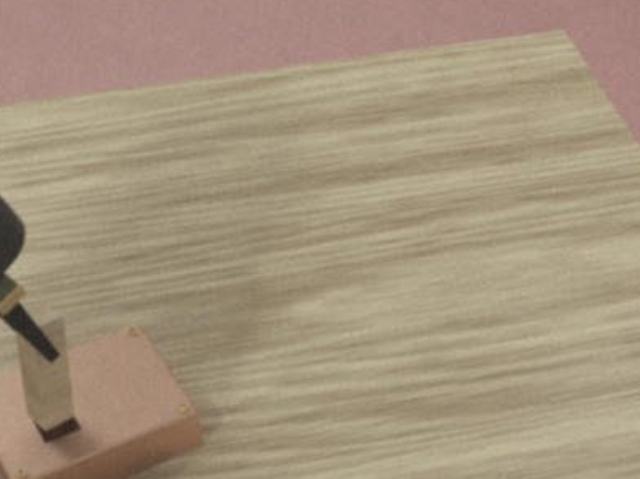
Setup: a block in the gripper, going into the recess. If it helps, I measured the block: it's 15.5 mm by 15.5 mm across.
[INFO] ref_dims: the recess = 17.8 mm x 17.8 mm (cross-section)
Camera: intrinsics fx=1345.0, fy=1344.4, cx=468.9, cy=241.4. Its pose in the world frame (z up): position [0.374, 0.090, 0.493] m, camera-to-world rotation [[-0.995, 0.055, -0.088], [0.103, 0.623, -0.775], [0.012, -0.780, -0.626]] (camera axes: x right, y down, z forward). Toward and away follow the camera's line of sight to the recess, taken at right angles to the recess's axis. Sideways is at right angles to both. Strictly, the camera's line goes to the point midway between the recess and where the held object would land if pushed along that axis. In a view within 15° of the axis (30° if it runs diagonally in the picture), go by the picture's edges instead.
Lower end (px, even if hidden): (50, 415)
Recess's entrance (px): (57, 424)
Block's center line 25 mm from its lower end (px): (45, 374)
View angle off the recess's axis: 45.8°
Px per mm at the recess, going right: 2.2
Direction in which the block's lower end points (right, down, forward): [-0.08, 0.83, 0.56]
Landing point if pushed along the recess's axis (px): (53, 425)
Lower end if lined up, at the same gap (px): (54, 414)

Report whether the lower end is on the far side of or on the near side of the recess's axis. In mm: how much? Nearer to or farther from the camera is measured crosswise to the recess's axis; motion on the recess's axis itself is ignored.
0.3 mm to the near side

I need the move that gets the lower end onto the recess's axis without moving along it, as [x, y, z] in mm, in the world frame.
[-1.5, -0.8, 0.0]

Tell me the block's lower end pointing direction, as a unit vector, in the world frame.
[0.07, 0.08, -0.99]

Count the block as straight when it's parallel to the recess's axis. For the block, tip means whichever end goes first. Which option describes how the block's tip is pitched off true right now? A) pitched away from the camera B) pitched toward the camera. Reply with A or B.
B

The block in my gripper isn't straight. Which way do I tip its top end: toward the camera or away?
Toward the camera.

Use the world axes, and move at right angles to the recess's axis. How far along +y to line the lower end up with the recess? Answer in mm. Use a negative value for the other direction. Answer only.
-0.8

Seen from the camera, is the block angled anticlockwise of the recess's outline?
Yes

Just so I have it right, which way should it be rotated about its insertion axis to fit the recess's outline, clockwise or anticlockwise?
Clockwise

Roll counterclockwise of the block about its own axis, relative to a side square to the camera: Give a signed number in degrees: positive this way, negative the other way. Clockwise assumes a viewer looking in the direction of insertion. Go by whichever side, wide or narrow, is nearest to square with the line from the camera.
28.7

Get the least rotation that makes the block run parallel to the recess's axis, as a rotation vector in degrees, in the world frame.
[-4, 4, 0]

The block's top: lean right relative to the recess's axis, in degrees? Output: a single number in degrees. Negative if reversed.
5.4

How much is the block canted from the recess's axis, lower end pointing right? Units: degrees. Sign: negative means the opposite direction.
-5.4
